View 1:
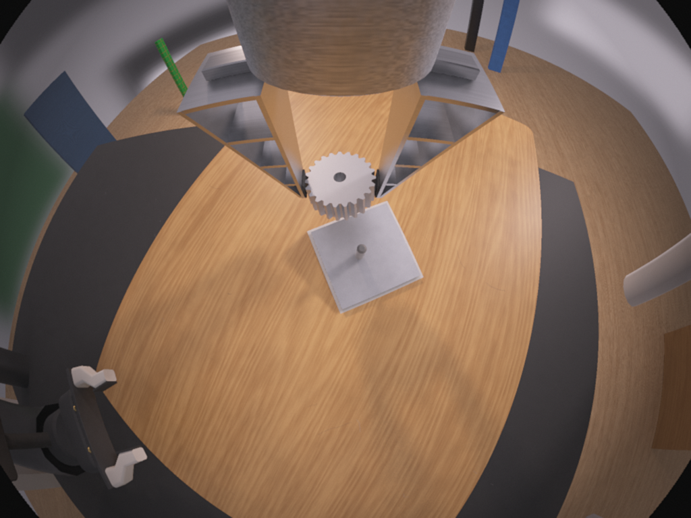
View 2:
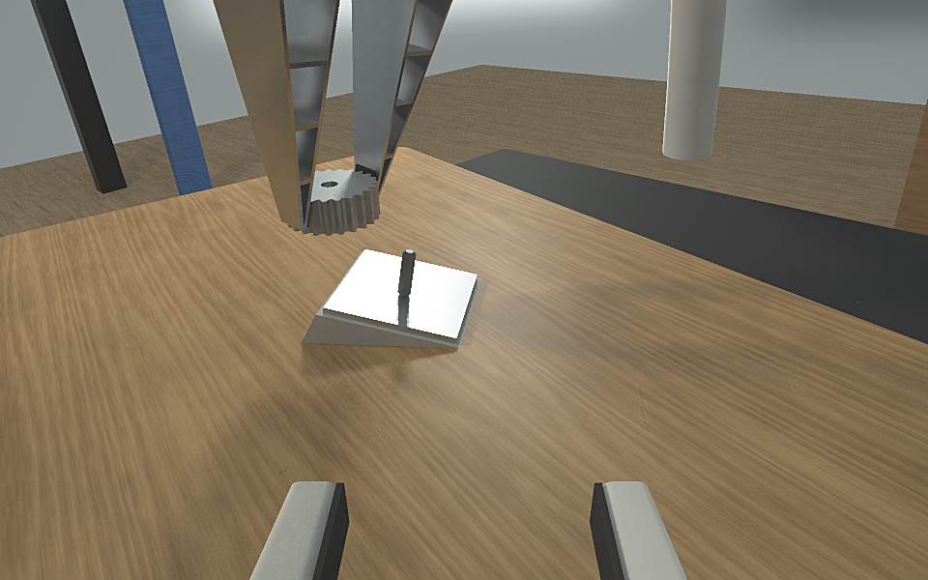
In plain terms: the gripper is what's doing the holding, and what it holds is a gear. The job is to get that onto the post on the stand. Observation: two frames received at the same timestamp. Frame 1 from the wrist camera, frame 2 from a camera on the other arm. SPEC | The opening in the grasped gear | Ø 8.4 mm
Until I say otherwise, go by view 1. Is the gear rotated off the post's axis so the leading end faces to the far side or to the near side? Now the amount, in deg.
8.4 degrees to the near side
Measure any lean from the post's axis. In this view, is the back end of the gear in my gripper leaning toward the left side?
Yes
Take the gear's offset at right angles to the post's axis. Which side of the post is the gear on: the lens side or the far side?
the far side
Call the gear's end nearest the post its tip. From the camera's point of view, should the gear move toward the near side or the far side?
Toward the near side.
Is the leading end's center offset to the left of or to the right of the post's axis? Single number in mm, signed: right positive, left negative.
-18.5
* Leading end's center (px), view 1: (341, 192)
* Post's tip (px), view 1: (361, 248)
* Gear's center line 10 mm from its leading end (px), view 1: (340, 183)
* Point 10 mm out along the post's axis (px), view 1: (363, 244)
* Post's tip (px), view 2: (409, 251)
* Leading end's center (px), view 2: (333, 216)
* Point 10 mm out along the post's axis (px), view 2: (412, 233)
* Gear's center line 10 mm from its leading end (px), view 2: (331, 198)
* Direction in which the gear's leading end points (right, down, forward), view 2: [0.01, 0.87, 0.49]
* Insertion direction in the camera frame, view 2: [-0.17, 0.86, 0.49]
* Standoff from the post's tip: 8.5 mm
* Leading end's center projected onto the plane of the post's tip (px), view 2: (332, 232)
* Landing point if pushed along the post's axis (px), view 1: (341, 197)
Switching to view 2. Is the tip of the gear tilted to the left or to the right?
The tip is tilted to the right.
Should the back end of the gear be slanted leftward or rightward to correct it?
It should be slanted rightward.
